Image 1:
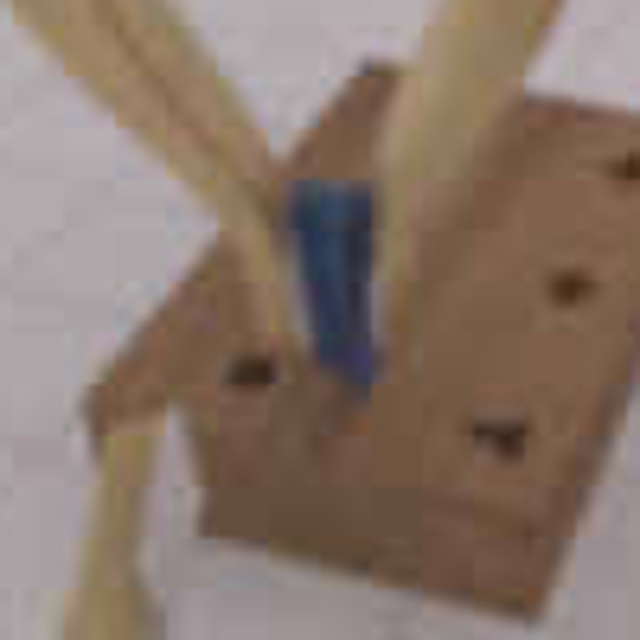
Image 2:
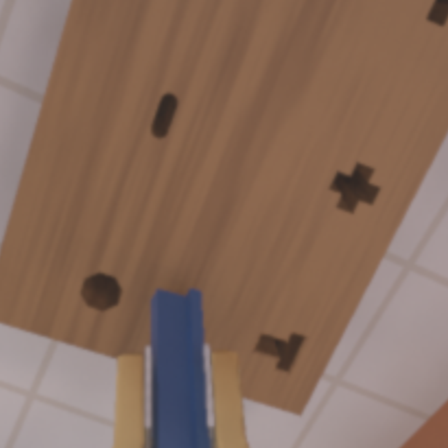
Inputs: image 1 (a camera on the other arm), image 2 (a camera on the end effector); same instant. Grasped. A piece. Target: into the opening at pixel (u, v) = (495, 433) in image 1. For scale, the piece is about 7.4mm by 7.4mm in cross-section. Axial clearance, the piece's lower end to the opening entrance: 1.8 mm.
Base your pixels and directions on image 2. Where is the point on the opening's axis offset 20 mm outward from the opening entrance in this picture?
[294, 406]
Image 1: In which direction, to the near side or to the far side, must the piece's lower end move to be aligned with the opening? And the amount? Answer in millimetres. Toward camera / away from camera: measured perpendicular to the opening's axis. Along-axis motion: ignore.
11.8 mm to the near side
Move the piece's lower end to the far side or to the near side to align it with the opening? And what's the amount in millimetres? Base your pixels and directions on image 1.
11.8 mm to the near side
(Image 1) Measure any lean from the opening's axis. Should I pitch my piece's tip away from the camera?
No.
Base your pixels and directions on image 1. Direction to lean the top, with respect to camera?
Away from the camera.
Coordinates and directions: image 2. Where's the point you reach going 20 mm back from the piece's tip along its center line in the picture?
[176, 388]
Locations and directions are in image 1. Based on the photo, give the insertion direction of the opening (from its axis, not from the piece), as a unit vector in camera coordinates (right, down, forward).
[-0.05, 0.75, 0.66]
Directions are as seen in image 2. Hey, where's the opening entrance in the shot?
[277, 349]
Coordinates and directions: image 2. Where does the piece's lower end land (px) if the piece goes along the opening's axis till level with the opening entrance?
[173, 295]
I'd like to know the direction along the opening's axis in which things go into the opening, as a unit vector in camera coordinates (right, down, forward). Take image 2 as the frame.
[-0.05, -0.46, 0.89]
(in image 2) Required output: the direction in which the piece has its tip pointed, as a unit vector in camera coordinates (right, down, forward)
[-0.04, -0.73, 0.68]
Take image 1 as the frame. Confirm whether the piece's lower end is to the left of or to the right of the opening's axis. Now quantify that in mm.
18.8 mm left
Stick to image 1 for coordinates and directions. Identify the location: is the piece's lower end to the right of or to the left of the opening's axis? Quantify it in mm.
18.8 mm left
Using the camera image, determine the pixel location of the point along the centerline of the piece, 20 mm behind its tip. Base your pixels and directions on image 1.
[336, 286]
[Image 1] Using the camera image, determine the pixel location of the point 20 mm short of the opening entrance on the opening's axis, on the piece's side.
[497, 312]
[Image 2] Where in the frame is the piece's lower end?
[173, 299]
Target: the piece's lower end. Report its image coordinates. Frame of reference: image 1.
[348, 367]
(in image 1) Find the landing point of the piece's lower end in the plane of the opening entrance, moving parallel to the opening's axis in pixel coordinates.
[349, 377]
